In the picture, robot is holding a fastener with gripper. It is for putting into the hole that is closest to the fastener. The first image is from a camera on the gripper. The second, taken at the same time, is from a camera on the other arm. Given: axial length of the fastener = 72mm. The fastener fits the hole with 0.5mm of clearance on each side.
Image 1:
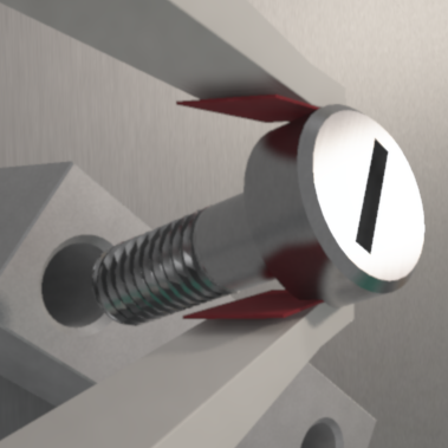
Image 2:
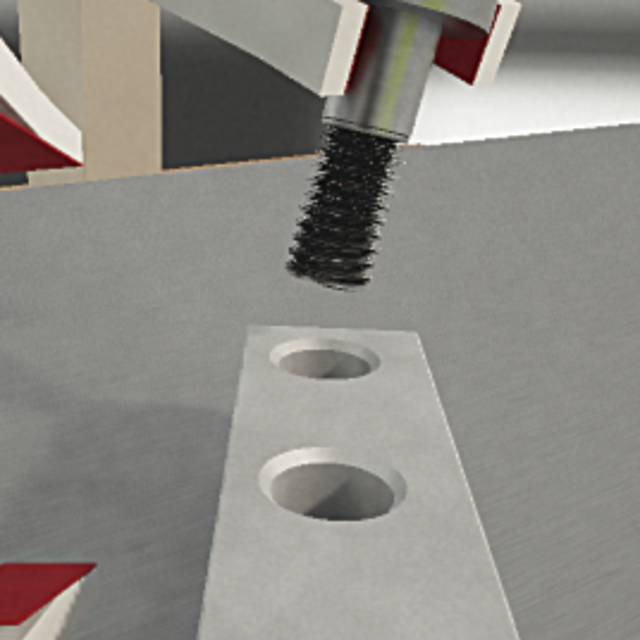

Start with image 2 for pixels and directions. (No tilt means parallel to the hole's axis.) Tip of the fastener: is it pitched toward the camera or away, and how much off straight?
Toward, 9°

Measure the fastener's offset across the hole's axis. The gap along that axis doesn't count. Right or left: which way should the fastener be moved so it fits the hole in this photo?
right

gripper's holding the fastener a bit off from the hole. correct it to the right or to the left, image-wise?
to the right

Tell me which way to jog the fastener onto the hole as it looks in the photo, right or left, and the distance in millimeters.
Right, 0.9 millimeters

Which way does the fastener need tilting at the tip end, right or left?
Right

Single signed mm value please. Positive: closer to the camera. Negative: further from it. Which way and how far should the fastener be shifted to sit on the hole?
1.9

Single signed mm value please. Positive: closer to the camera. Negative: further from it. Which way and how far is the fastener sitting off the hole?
-1.9
